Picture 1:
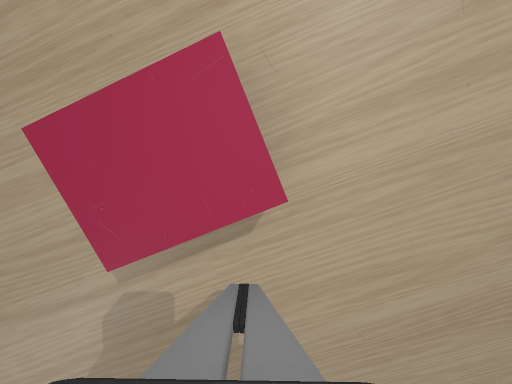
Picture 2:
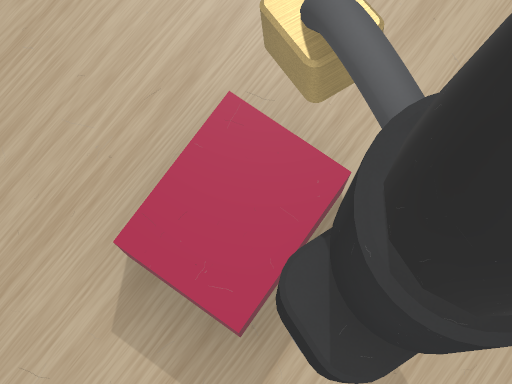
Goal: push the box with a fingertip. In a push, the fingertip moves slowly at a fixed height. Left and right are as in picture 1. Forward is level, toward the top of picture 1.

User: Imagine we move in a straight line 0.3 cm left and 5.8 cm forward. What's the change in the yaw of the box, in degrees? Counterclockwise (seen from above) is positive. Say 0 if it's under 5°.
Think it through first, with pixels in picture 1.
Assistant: The push goes from [244, 287] to [236, 179].
In picture 1, it goes mostly up.
The center of mass is at [174, 162]. Projected to the push's height, it's at [170, 163].
The push's line passes right of the center of mass.
Pushing up, right of the center of mass, turns it counterclockwise.
Answer: 18

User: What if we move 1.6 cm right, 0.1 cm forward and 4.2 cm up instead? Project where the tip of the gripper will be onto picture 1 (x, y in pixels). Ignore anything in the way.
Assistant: [279, 361]

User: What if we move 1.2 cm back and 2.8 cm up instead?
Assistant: [239, 353]

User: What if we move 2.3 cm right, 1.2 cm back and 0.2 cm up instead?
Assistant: [286, 311]

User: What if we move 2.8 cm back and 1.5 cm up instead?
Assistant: [242, 358]

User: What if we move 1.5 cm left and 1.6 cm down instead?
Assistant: [222, 270]

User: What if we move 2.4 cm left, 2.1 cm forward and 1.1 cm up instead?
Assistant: [191, 261]

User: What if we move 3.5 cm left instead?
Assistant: [179, 286]
